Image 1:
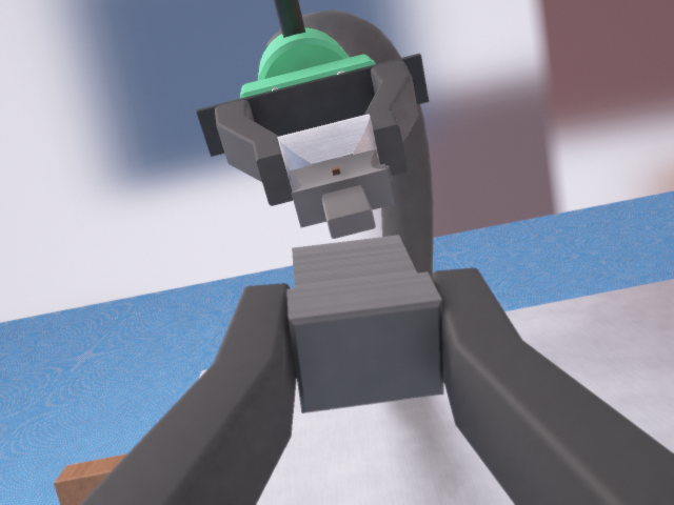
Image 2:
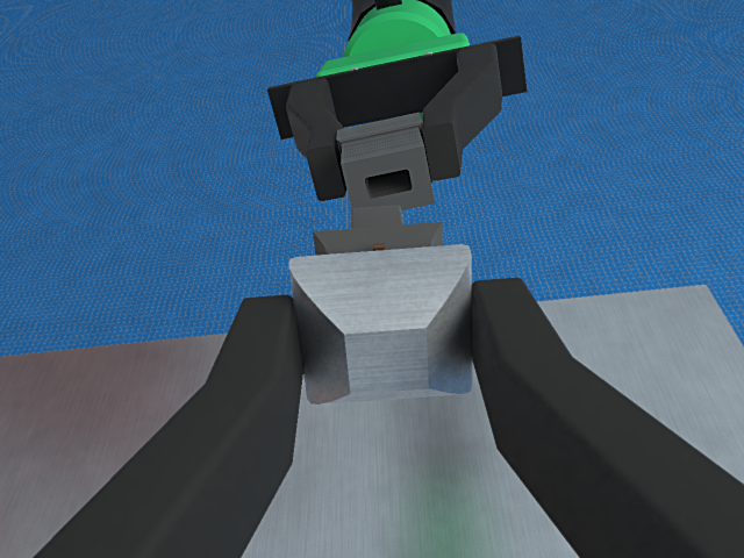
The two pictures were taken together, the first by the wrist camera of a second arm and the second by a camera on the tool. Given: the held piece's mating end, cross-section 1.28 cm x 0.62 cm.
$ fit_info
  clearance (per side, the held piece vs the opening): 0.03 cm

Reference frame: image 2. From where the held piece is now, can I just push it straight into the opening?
No. Twist the held piece 8° anticlockwise, as seen from its rear end. Move the held piece 4.2 mm to the right and 1.0 mm further from the camera. Then push it straight in.
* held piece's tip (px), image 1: (351, 224)
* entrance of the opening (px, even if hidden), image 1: (348, 276)
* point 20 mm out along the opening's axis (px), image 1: (340, 242)
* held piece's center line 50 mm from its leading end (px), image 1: (334, 170)
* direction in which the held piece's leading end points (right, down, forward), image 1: [0.10, 0.41, -0.91]
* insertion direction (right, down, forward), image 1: [0.10, 0.41, -0.91]
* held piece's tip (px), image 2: (376, 217)
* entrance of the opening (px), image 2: (388, 184)
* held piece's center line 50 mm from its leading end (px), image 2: (383, 309)
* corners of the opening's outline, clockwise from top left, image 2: (364, 178), (408, 168), (412, 189), (368, 199)
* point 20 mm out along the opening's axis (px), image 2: (391, 207)
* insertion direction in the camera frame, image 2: [-0.02, -0.44, 0.90]
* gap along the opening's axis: 28.1 mm
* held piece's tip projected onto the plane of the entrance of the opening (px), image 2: (373, 182)
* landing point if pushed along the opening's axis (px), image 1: (365, 268)
